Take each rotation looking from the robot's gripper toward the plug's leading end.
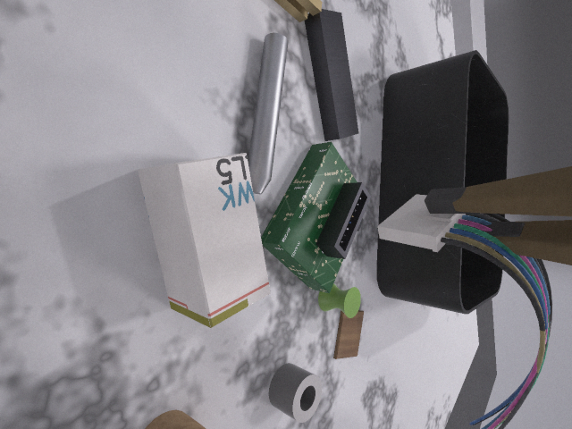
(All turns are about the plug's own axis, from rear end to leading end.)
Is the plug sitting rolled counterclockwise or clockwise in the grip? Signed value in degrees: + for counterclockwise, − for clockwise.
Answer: -14
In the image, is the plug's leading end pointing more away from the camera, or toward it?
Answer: away
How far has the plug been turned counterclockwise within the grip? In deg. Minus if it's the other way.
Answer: -14
